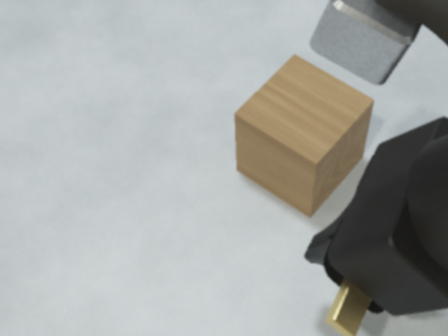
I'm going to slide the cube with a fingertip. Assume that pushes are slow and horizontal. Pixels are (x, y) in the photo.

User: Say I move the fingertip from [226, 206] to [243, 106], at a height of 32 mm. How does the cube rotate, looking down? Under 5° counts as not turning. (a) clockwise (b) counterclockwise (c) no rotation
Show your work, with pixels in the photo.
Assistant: In the photo, it goes mostly up.
The center of mass is at [302, 136]. Projected to the push's height, it's at [302, 129].
The push's line passes left of the center of mass.
Pushing up, left of the center of mass, turns it clockwise.
Answer: a
